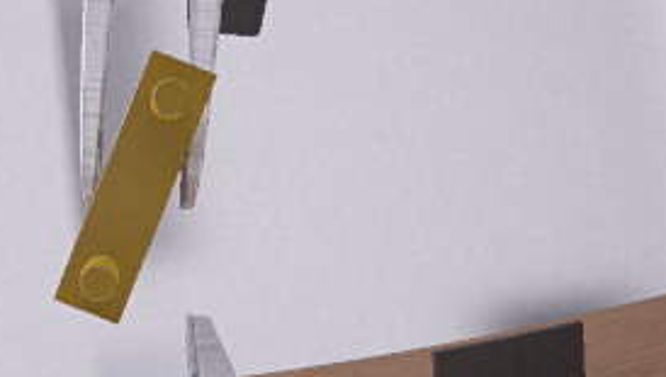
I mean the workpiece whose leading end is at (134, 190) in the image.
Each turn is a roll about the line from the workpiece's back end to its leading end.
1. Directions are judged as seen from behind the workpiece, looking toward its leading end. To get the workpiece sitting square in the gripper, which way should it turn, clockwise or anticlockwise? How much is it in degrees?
18° clockwise

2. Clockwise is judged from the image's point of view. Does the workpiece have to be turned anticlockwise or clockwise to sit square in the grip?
anticlockwise

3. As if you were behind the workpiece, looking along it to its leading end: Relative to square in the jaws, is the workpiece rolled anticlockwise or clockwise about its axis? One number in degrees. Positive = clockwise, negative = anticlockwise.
-18
